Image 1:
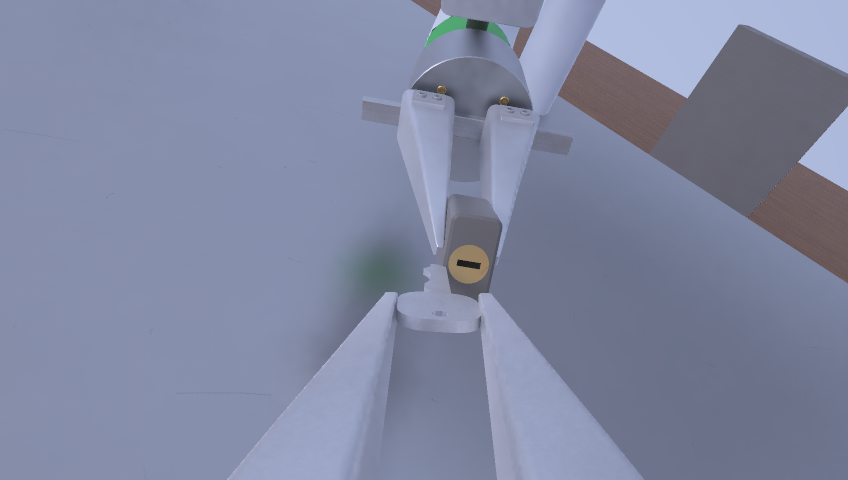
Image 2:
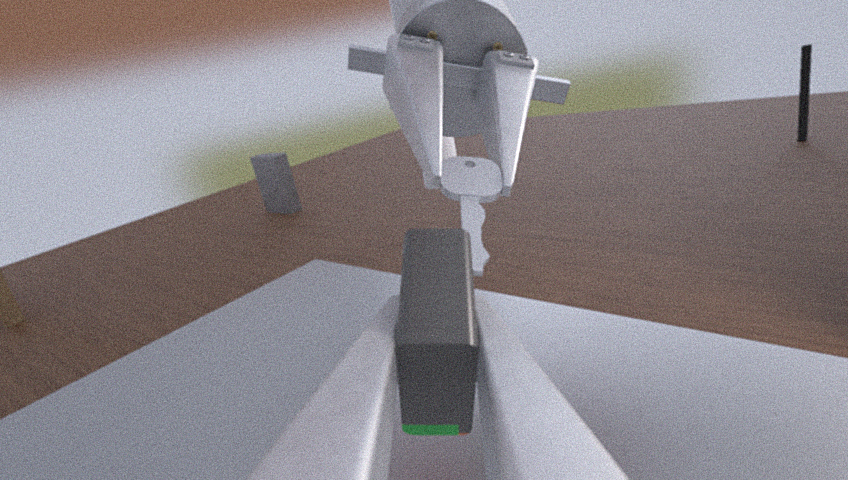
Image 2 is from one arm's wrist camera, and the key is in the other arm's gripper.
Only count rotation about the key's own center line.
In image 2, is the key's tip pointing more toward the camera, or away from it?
toward

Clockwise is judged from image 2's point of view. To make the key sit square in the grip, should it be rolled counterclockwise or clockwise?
clockwise
